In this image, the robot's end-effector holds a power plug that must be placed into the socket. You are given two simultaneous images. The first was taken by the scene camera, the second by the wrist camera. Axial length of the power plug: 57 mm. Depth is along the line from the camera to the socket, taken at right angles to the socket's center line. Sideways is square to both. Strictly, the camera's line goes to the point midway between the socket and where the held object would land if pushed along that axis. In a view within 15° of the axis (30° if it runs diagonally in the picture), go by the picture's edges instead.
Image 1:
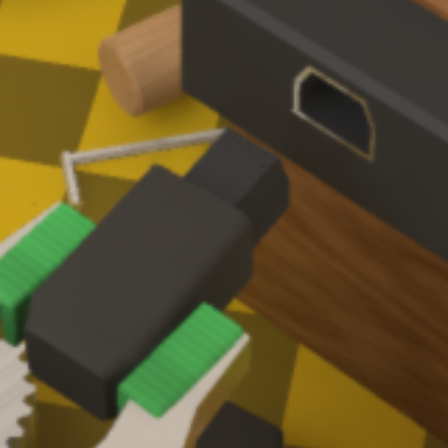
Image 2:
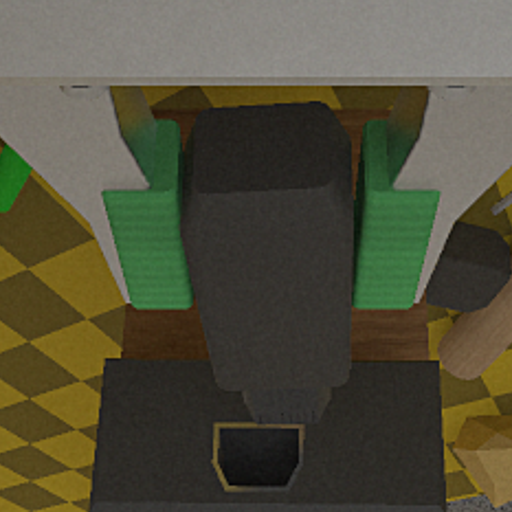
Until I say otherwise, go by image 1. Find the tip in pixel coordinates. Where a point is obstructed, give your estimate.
(253, 163)
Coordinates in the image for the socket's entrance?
(334, 110)
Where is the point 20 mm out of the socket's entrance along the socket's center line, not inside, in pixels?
(271, 174)
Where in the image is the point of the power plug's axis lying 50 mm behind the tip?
(90, 347)
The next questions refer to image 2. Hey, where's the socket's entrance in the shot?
(258, 456)
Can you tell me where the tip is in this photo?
(287, 394)
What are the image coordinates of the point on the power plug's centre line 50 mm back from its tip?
(267, 191)
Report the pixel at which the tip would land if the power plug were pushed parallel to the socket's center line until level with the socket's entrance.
(287, 437)
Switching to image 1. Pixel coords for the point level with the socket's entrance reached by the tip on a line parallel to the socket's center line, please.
(307, 109)
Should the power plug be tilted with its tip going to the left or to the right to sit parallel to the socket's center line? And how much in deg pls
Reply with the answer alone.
Right, 3 degrees
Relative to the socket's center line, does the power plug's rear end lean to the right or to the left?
Right
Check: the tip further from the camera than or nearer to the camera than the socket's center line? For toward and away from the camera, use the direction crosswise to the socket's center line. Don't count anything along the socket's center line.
Further
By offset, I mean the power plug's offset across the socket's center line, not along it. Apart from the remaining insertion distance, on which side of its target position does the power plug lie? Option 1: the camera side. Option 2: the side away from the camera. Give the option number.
2
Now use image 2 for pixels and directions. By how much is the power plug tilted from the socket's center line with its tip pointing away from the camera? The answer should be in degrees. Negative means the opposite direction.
-1
